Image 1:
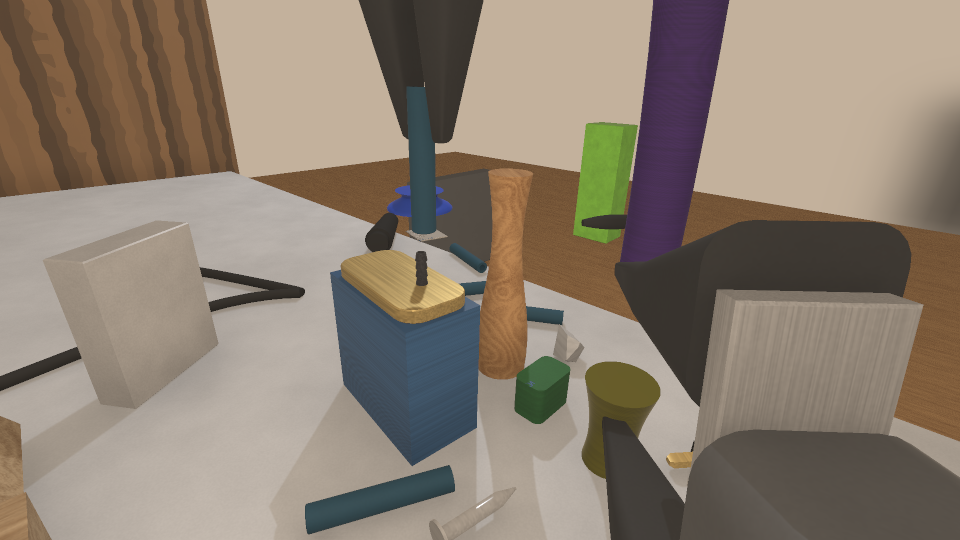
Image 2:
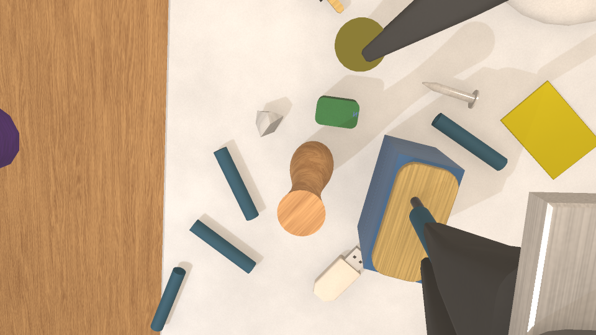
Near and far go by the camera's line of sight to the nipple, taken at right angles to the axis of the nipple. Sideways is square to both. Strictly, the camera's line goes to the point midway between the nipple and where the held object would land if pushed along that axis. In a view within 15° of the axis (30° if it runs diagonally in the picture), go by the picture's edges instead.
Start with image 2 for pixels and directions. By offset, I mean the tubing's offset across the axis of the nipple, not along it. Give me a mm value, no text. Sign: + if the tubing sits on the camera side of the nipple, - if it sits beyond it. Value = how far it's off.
1.1
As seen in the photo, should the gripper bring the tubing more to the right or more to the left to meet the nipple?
It should bring it more to the right.
